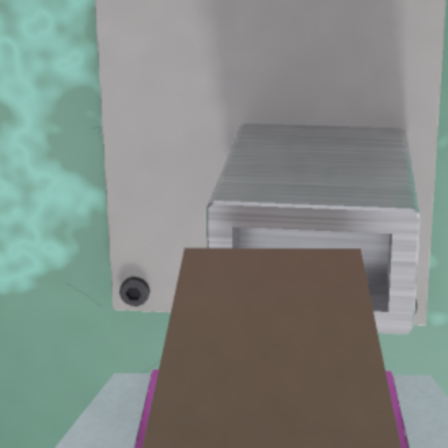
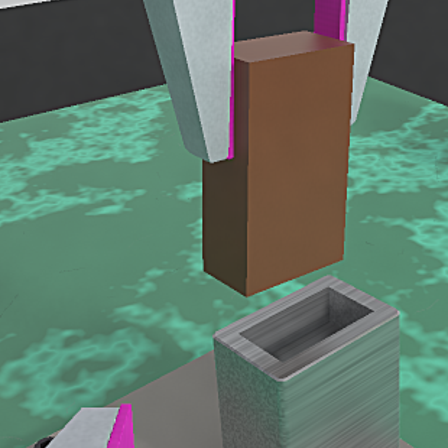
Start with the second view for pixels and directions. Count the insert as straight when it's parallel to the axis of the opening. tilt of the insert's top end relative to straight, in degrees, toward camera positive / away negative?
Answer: -3°
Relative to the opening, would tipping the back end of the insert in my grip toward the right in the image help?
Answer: No
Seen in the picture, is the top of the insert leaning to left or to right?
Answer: right
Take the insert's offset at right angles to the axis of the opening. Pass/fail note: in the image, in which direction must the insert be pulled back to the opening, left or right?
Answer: Right
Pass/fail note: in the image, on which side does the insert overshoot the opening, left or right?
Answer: Left
